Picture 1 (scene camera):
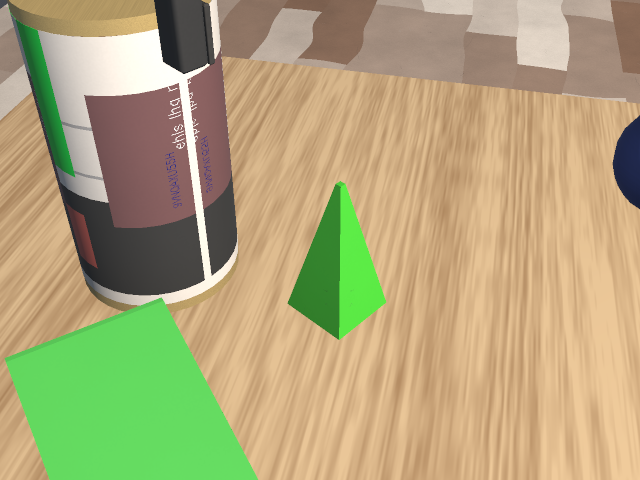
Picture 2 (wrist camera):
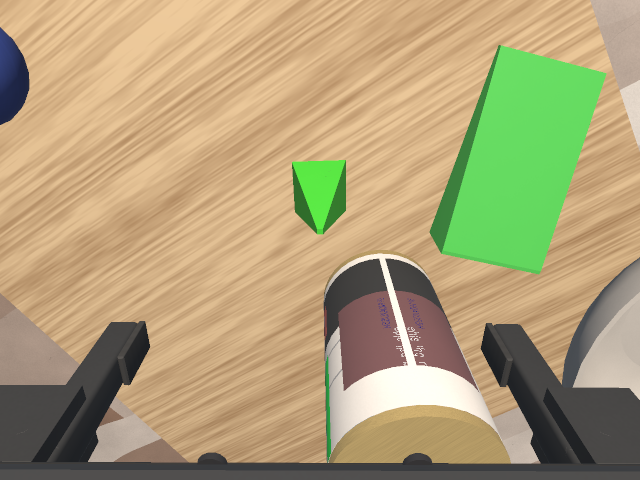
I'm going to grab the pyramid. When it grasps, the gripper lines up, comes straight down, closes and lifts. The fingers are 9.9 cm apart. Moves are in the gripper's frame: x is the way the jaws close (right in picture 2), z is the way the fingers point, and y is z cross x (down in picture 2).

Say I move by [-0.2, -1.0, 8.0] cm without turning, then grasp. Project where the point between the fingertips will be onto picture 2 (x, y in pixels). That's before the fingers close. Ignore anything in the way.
[313, 206]

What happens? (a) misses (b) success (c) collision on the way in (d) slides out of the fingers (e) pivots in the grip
b

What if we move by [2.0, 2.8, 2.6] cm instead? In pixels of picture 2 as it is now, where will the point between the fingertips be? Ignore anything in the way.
[368, 353]

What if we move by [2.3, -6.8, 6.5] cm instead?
[382, 72]
